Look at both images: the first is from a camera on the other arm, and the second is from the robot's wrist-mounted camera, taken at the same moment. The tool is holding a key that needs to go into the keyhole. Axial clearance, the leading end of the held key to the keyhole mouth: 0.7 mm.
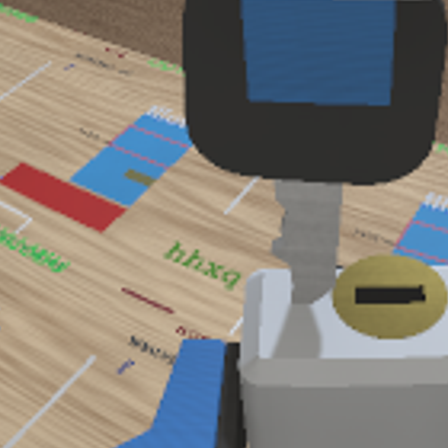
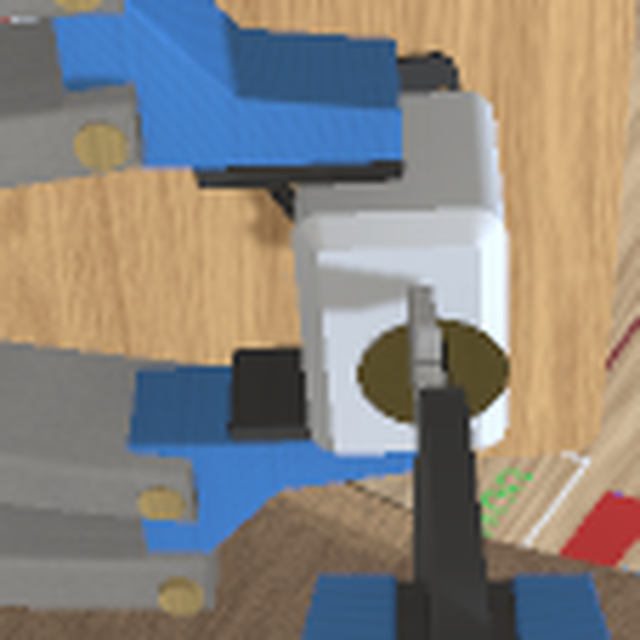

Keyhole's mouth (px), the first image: [390, 295]
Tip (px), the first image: [301, 297]
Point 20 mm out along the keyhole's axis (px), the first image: [399, 166]
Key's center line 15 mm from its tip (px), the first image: [306, 199]
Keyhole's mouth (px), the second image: [433, 374]
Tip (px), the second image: [420, 294]
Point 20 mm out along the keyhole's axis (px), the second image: [438, 545]
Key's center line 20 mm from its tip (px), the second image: [436, 474]
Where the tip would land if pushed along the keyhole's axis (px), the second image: [420, 289]
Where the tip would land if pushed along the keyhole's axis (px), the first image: [301, 301]
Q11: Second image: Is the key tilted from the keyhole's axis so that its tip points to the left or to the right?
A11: Left
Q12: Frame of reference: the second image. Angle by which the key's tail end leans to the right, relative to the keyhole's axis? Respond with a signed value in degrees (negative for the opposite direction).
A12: 2
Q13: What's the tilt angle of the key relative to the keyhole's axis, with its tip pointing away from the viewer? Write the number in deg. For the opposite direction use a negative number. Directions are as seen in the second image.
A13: -3
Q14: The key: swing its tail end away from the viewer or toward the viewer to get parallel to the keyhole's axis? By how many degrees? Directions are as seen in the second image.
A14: 3 degrees toward
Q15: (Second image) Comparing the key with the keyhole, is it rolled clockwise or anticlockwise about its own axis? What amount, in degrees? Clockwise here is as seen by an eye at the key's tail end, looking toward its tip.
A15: 3 degrees clockwise
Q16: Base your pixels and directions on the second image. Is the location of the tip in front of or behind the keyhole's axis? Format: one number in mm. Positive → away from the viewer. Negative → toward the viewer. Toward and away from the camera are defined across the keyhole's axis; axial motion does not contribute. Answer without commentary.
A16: -9.9
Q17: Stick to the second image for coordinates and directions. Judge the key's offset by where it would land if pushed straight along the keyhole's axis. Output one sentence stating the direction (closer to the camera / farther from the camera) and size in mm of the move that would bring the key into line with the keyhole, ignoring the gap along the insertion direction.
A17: Move it 9.9 mm farther from the camera.
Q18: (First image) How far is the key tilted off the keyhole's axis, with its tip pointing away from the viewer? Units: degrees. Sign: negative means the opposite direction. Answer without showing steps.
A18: -2
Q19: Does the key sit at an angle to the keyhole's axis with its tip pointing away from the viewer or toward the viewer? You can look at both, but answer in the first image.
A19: Toward
